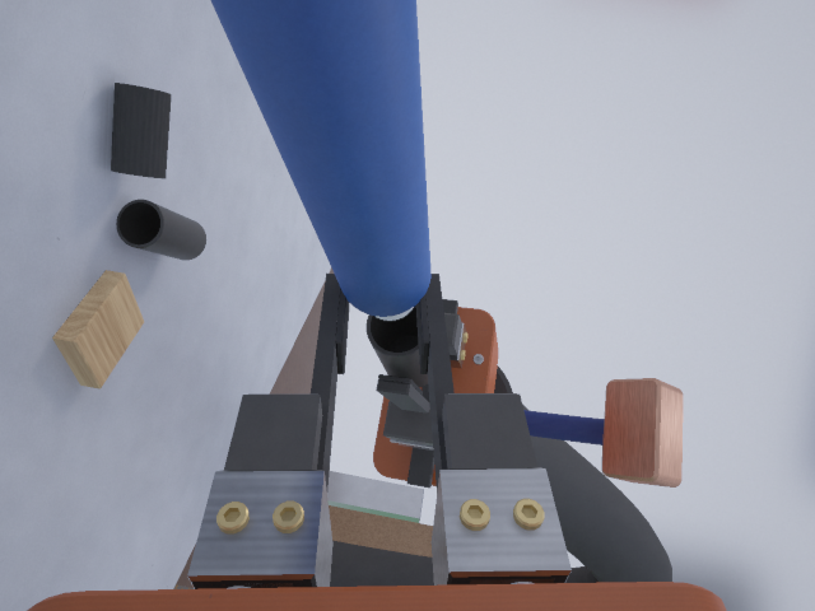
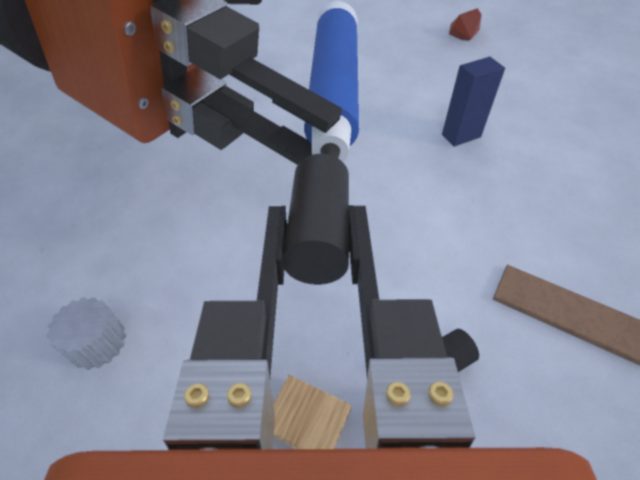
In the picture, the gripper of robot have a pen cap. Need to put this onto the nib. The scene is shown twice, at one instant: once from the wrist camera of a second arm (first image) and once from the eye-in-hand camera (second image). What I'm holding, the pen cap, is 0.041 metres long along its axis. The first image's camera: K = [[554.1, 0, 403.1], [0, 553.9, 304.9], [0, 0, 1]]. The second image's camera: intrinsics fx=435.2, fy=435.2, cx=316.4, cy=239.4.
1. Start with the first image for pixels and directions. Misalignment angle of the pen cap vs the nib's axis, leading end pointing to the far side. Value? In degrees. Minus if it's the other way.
1

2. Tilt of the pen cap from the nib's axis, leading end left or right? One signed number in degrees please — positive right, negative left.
-2

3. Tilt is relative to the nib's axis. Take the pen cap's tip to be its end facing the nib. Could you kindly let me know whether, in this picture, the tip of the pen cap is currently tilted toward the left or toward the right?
The tip is tilted toward the left.

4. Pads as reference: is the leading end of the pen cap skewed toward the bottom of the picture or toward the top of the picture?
Up

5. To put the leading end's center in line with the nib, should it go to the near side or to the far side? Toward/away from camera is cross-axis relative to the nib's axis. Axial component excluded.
Far side

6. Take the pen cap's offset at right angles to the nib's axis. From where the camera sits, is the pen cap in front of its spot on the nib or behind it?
in front
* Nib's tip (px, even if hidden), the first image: [393, 307]
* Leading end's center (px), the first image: [398, 325]
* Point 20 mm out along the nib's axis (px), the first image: [398, 330]
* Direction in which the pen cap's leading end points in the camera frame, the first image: [-0.11, -0.36, -0.93]
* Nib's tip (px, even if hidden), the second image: [329, 166]
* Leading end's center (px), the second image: [321, 175]
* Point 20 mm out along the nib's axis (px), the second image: [327, 203]
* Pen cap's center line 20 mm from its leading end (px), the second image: [319, 214]
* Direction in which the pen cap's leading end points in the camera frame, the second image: [0.05, -0.72, 0.70]
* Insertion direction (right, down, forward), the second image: [0.05, -0.74, 0.67]
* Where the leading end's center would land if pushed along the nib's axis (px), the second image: [322, 163]
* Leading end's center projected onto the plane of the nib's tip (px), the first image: [396, 316]
